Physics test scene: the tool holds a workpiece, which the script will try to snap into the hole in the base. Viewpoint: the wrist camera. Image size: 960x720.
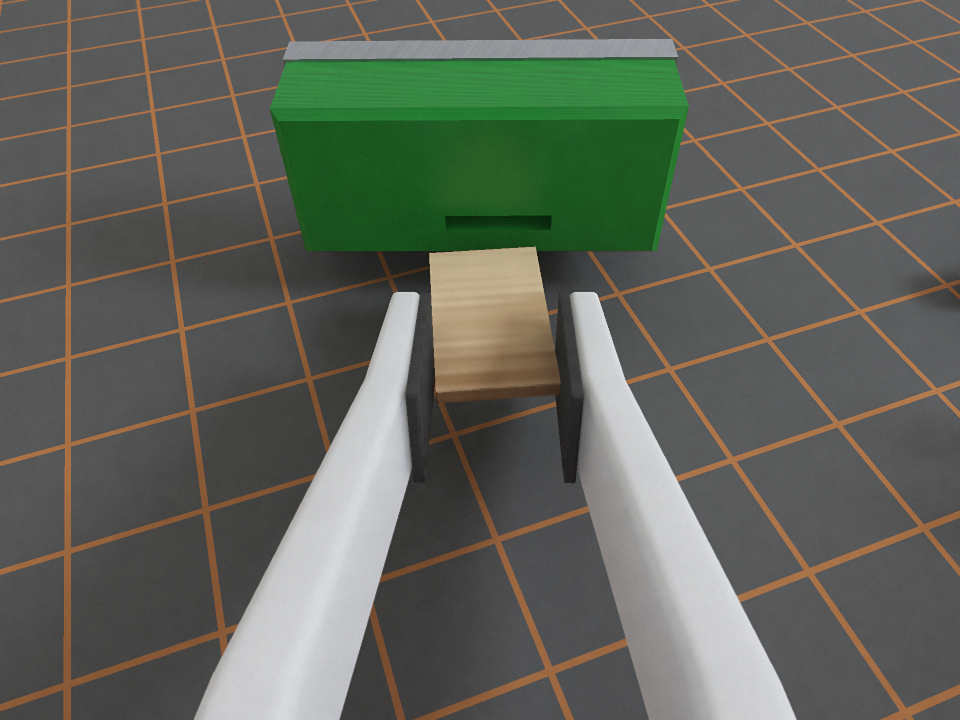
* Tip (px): (482, 255)
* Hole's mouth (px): (498, 222)
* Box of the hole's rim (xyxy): [444, 215, 551, 230]
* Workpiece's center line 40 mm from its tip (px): (498, 388)
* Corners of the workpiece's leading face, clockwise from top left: (429, 252), (535, 246), (534, 258), (430, 265)
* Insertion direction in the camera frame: [0.01, -0.76, 0.65]
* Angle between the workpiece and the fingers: 13°
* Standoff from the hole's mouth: 7.6 mm
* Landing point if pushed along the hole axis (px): (482, 234)
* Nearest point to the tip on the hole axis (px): (498, 244)

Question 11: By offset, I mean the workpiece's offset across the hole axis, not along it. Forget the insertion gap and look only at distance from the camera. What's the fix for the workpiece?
Move it toward the camera.

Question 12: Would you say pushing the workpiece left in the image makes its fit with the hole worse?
Yes

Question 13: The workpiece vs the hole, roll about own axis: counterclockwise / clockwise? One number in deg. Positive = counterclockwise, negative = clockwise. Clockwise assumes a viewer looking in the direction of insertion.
0

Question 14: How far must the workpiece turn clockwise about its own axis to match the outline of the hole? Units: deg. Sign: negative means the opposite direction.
0

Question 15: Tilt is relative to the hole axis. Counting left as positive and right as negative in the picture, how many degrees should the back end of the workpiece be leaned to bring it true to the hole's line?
5°

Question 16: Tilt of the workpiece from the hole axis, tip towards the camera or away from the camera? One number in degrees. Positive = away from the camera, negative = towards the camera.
0
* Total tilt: 5°
